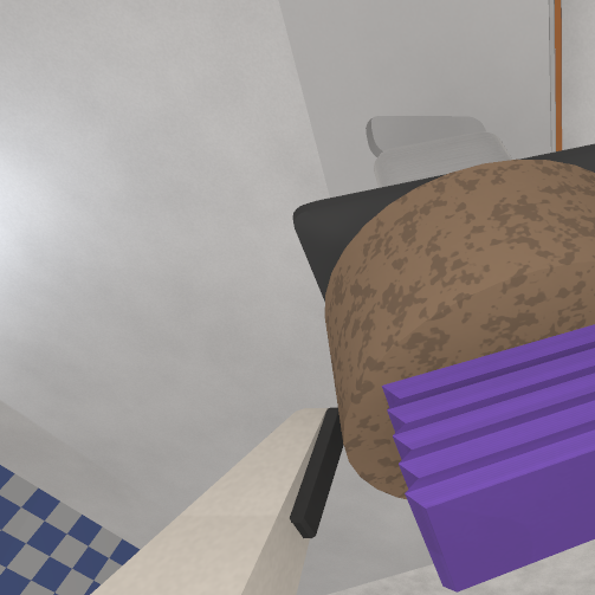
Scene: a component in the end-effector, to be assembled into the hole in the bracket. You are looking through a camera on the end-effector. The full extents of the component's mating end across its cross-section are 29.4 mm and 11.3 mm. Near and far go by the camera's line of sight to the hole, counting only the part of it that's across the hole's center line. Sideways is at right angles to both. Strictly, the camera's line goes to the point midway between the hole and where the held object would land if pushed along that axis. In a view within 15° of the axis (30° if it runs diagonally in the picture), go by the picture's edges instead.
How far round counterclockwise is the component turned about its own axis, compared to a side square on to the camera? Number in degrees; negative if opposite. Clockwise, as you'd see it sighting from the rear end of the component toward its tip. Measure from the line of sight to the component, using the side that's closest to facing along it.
-12

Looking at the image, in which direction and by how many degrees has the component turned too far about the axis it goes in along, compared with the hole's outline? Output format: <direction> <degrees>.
counterclockwise 2

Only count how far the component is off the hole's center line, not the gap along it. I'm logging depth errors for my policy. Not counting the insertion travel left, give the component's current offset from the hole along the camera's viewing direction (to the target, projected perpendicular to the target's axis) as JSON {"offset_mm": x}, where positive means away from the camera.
{"offset_mm": -3.2}

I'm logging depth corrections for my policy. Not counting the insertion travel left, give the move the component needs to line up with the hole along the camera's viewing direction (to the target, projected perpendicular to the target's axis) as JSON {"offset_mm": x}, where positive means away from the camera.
{"offset_mm": 3.2}

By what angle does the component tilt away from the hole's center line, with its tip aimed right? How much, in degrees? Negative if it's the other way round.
-24

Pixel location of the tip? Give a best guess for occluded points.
(439, 161)

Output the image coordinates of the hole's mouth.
(427, 139)

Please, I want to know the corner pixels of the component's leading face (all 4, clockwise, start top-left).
(372, 151), (496, 128), (500, 169), (383, 193)

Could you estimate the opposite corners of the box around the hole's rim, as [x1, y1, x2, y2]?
[362, 115, 489, 162]

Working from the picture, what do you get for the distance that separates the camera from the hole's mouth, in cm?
15.7 cm

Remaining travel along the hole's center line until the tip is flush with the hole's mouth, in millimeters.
13.5 mm

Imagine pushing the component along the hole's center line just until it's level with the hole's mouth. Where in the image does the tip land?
(450, 139)
